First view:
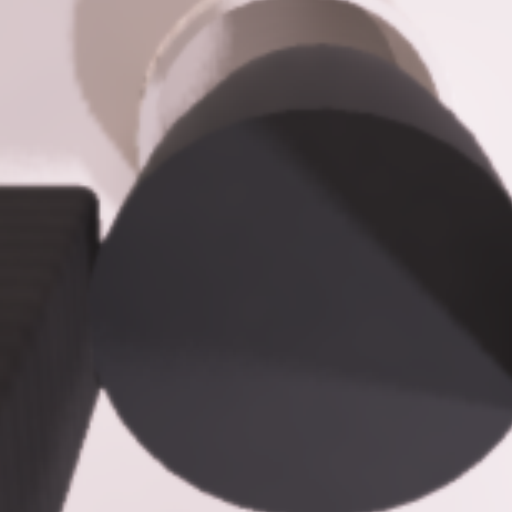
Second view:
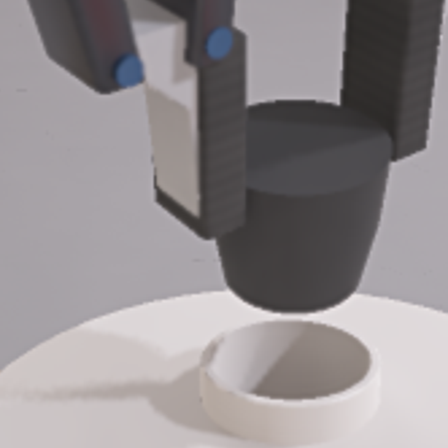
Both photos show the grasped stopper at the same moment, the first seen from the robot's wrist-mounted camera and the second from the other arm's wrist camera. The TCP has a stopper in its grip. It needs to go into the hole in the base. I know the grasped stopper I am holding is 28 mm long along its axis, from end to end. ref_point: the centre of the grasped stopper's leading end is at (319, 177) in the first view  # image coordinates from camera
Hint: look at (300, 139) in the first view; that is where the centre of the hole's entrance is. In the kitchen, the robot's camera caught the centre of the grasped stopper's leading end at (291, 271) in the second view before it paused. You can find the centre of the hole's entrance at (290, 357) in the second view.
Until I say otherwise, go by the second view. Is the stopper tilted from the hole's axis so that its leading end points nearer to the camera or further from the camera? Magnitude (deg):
Further, 11 degrees
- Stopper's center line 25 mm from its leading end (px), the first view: (319, 309)
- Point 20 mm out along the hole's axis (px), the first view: (319, 182)
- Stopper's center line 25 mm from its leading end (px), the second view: (296, 157)
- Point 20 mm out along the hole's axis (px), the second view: (291, 265)
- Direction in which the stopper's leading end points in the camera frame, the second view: [0.03, 0.77, 0.64]
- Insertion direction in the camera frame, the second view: [0.03, 0.88, 0.48]
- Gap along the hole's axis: 18.7 mm
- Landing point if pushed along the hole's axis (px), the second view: (290, 357)
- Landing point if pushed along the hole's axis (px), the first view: (300, 138)

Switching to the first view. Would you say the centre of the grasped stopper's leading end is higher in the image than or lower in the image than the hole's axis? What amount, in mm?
Higher, 0.1 mm

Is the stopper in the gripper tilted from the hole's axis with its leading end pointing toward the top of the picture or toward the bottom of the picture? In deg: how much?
Up, 9 degrees

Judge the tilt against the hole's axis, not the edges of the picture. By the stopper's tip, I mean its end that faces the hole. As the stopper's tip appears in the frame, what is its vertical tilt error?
Tip tilted up
